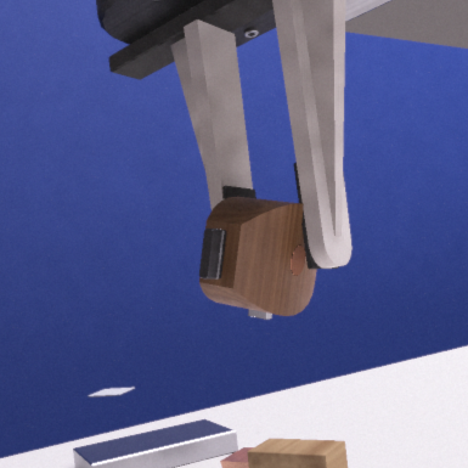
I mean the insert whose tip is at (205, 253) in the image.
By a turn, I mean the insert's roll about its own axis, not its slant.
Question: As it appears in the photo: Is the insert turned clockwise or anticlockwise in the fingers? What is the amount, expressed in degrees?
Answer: 18 degrees clockwise
